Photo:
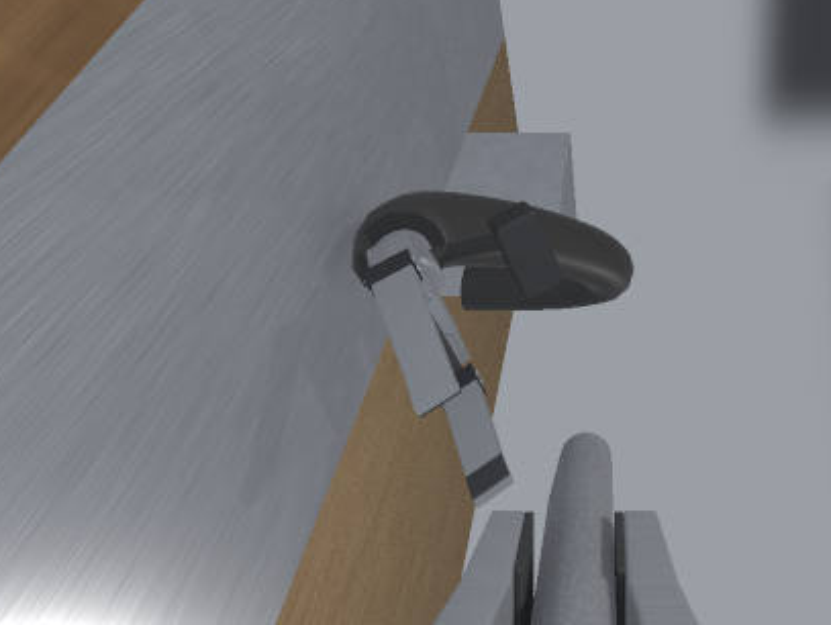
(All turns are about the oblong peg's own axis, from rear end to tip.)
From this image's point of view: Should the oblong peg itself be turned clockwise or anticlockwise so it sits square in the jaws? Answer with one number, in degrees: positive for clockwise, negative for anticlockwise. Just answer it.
-14.8
